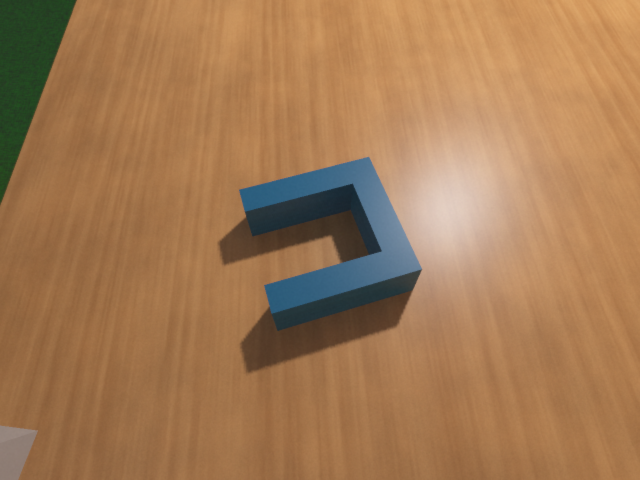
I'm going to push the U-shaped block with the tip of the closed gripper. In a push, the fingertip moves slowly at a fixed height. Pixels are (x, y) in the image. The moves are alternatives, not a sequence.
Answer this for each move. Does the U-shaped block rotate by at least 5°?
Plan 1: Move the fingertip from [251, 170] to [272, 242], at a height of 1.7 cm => Yes
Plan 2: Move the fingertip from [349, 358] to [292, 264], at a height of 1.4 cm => Yes
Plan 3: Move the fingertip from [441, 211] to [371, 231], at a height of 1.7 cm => No
